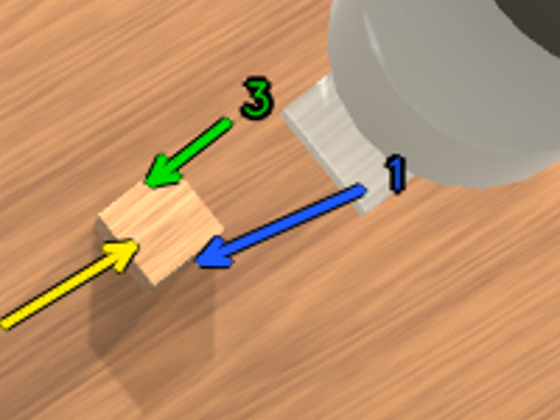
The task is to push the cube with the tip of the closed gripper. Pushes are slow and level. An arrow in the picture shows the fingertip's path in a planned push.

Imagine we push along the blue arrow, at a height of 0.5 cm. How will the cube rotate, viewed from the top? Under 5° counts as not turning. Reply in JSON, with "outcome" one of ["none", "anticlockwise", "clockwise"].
{"outcome": "clockwise"}
